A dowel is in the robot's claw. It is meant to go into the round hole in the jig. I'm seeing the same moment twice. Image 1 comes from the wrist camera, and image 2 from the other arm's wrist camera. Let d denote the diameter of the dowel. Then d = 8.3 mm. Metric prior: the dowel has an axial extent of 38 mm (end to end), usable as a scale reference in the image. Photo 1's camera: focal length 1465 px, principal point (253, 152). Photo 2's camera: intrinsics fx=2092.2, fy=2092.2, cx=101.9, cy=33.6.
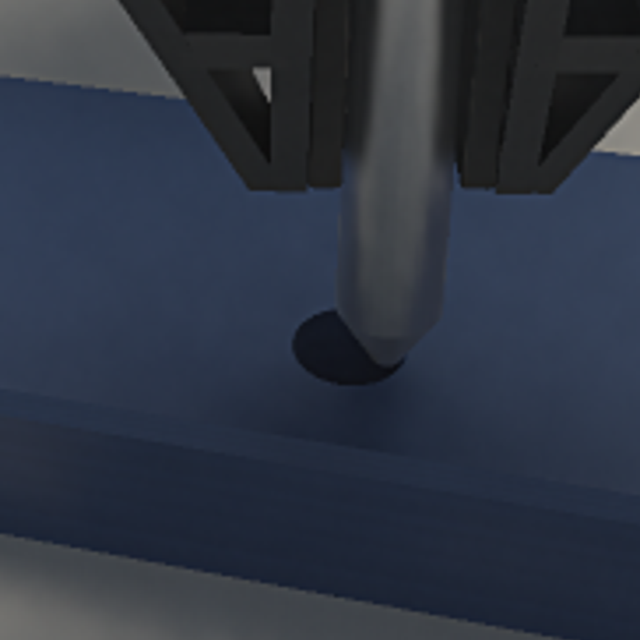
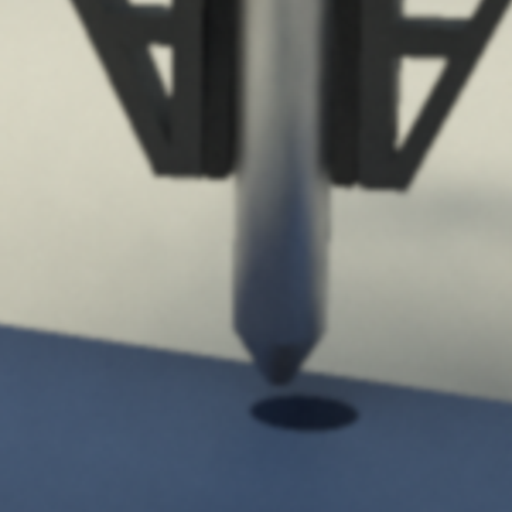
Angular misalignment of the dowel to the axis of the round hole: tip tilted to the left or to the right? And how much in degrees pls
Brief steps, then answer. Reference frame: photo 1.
Tip at (386, 356)
30 mm back along its center line: (405, 8)
If it were straight, that would be at (409, 21)
The difference has a component of 4.0 px to the left
At about 14.72 px/mm, that's 4.0 / 14.72 = 0.3 mm
Its upper end leans asin(0.3 / 30) = 1° that way, so its tip points to the right
Answer: Right, 1°
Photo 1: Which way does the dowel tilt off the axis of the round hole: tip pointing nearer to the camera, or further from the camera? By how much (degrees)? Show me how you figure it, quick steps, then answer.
If it were straight, the dowel would be seen about 48° from end-on
It's seen about 52° from end-on
Its upper end leans 52 - 48 = 4° further from the camera, so its tip points nearer to the camera
Answer: Nearer, 4°
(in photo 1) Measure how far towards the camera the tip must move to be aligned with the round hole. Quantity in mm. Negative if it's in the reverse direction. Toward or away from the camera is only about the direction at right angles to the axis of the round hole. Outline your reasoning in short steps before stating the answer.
Photo 1: tip at (386, 356), round hole at (349, 345)
Photo 2: tip at (278, 380), round hole at (304, 412)
Let g be the gap along the axis, d the offset away from photo 1's camera, and s the offset to the right in photo 1
s ≈ 3.0 mm
In photo 1 it looks -0.7 mm out along the axis: 0.75 g + 0.66 d - 0.01 s = -0.7
In photo 2 it looks 2.7 mm out along the axis: 0.95 g - 0.32 d + 0.07 s = 2.7
Solving: g = 1.6 mm, d = -2.9 mm
Answer: -2.9
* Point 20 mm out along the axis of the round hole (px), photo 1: (359, 140)
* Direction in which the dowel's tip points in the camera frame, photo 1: [0.00, 0.86, 0.50]
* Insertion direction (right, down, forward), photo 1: [0.00, 0.83, 0.56]
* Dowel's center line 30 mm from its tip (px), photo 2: (285, 46)
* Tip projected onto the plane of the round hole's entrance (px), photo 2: (277, 398)
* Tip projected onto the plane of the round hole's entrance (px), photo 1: (385, 372)
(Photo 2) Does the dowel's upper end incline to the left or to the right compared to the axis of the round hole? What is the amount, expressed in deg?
0°
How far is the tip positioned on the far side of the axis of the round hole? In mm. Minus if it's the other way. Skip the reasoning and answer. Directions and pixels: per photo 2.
3.4
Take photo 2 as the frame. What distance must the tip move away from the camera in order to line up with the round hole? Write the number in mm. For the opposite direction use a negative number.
-3.4
